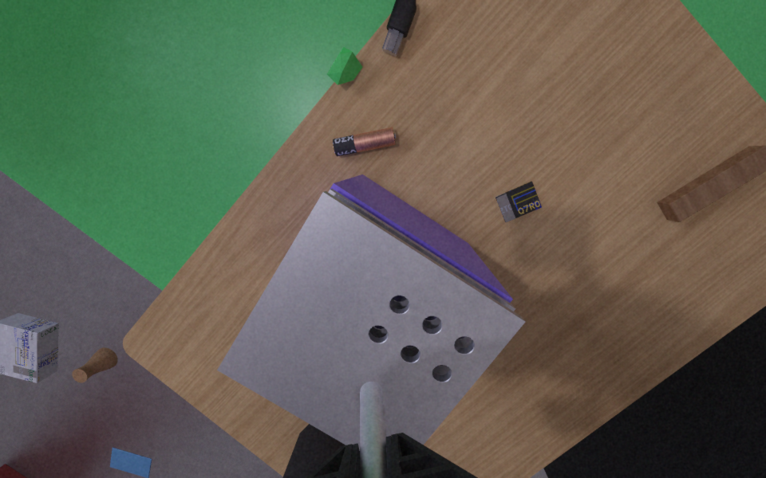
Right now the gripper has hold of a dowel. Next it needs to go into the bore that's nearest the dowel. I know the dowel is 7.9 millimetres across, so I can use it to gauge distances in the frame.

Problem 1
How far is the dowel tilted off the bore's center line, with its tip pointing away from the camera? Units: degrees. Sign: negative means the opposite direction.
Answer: +3
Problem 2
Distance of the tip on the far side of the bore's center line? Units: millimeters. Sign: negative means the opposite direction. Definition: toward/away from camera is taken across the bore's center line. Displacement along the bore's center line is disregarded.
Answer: +0.8
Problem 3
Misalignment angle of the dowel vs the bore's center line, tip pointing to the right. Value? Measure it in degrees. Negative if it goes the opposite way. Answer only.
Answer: -7
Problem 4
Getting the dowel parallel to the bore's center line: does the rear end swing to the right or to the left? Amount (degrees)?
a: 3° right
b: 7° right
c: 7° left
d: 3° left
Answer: c
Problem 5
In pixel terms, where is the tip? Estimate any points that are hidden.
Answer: (371, 390)
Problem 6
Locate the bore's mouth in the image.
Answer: (378, 334)
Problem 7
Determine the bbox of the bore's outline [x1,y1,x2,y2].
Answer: [368, 325, 387, 343]
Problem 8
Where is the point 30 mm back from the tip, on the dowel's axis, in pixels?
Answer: (374, 458)
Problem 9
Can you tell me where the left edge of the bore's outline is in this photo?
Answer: (368, 333)
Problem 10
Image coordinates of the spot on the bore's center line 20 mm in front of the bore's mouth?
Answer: (374, 358)
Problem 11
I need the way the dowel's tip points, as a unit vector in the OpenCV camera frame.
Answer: [-0.06, -0.19, 0.98]
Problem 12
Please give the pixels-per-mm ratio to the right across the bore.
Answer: 2.1
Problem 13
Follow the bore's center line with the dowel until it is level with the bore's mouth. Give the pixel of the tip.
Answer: (378, 336)
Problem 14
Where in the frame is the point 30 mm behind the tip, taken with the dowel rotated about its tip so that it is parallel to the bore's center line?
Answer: (361, 462)
